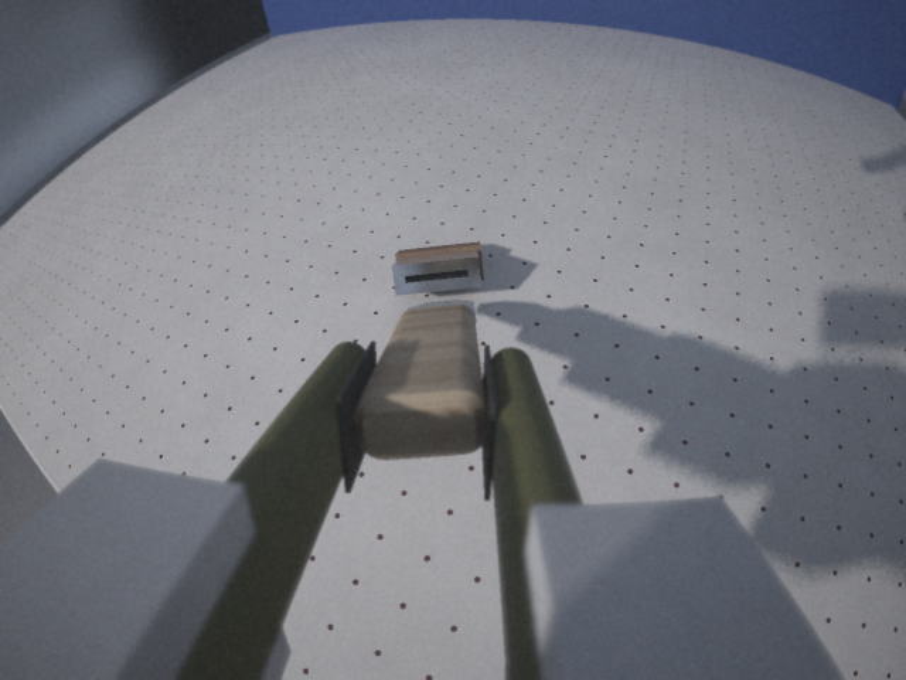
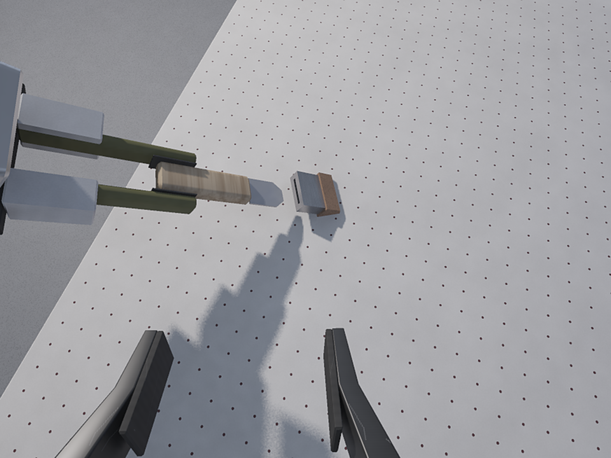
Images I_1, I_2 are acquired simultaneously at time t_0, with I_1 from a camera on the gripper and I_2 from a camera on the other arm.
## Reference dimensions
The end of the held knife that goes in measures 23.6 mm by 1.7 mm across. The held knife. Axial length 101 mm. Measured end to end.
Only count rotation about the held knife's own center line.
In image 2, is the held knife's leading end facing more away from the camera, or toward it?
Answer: Away
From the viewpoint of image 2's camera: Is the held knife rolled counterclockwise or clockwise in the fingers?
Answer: Counterclockwise
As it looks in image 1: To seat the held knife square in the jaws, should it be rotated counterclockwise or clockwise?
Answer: Clockwise
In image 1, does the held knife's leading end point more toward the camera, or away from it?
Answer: Away
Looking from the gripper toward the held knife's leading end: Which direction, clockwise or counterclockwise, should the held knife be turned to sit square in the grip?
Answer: Clockwise
